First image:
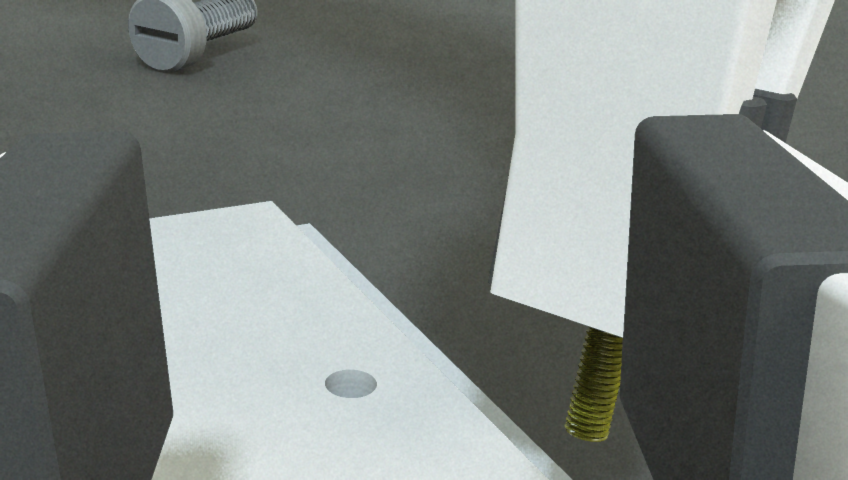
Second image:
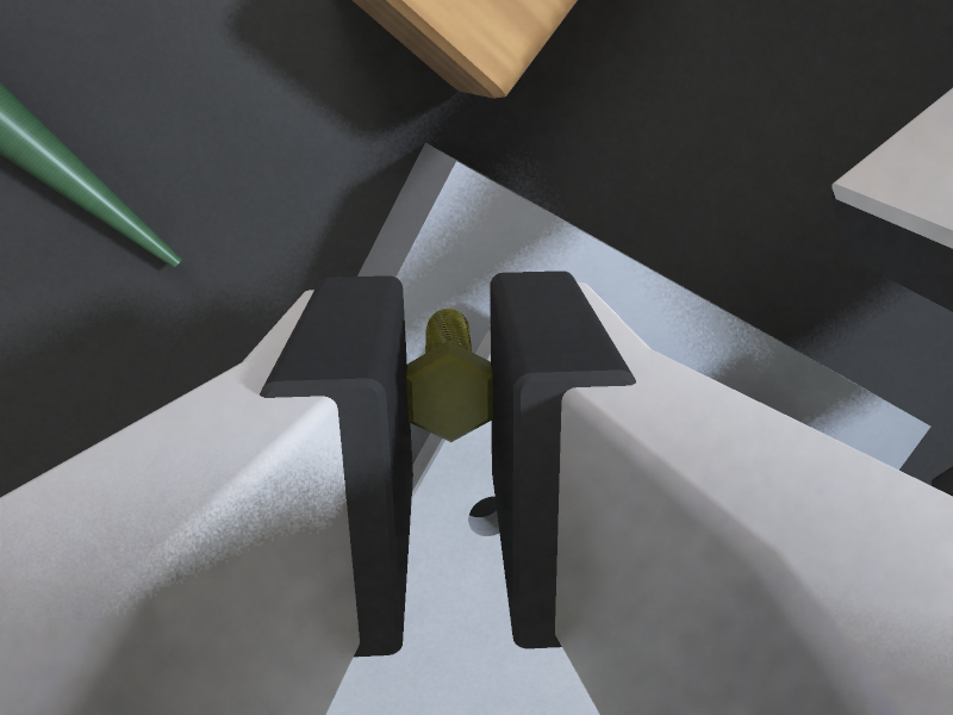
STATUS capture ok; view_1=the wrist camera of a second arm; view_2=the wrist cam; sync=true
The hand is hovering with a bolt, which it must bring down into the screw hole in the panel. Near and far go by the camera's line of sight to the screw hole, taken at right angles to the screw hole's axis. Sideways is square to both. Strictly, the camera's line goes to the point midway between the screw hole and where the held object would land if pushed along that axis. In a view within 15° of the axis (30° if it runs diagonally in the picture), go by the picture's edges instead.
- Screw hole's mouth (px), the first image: (350, 383)
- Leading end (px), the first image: (585, 432)
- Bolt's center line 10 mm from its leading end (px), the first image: (602, 363)
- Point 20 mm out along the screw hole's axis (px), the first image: (356, 257)
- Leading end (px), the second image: (447, 327)
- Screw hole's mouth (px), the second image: (490, 516)
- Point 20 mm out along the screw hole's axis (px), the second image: (529, 599)
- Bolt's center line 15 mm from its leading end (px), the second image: (449, 370)
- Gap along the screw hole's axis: 1.8 mm
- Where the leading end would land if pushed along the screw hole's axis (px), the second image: (445, 323)
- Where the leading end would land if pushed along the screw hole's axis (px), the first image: (584, 443)
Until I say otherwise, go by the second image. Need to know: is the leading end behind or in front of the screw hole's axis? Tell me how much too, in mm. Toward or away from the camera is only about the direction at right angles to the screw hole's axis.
33.0 mm in front
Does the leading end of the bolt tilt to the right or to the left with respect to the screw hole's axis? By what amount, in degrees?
10.2° right
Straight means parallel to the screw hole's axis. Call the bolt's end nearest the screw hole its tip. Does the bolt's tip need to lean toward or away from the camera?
It needs to lean toward the camera.
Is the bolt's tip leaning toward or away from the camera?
It's leaning away from the camera.
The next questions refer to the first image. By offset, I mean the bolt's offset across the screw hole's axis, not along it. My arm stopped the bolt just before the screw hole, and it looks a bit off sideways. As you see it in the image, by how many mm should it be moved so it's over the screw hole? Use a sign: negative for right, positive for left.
+32.7 mm
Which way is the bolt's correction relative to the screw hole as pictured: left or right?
Left
